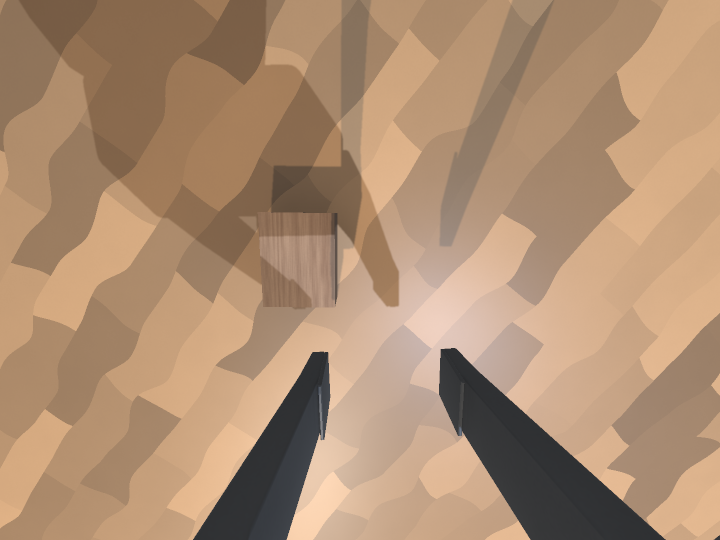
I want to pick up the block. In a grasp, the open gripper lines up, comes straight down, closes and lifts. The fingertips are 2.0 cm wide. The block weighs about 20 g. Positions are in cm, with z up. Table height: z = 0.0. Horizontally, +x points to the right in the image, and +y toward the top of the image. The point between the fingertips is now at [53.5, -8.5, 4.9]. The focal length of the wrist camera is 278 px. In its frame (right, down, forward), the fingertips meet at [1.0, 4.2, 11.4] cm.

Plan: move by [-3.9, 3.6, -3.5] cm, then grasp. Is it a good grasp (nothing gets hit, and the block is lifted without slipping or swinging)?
Yes
